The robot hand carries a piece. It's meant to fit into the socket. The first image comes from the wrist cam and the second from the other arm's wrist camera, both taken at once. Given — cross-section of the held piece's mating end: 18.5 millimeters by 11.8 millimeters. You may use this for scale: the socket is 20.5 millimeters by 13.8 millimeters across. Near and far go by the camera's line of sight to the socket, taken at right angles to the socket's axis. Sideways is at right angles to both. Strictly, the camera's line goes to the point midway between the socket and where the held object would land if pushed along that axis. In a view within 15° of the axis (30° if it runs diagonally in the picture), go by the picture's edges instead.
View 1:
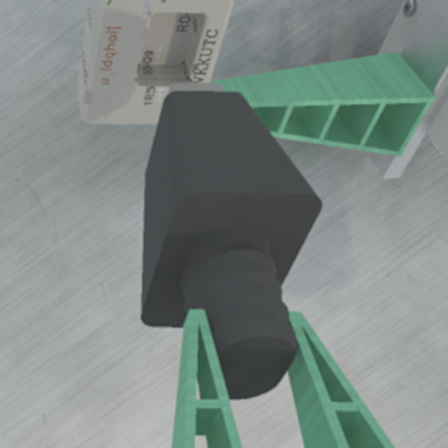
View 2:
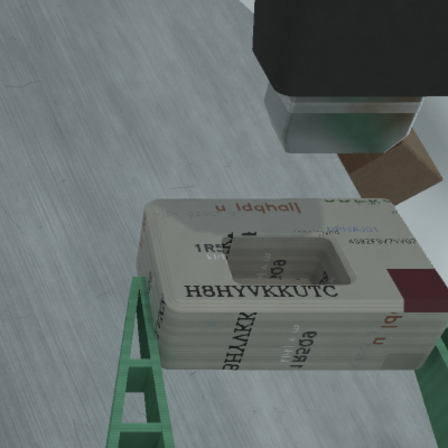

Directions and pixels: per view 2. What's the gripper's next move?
It's lined up and straight, so guide it straight in.
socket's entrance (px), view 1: (170, 52)
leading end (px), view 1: (184, 110)
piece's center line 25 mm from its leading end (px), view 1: (201, 180)
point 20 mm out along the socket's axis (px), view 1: (182, 100)
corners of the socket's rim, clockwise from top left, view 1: (151, 14), (208, 14), (187, 88), (135, 87)
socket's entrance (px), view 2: (284, 257)
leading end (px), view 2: (326, 136)
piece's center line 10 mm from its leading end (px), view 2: (347, 74)
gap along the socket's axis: 24 mm
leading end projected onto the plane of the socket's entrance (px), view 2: (284, 257)
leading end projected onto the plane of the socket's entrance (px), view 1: (170, 52)
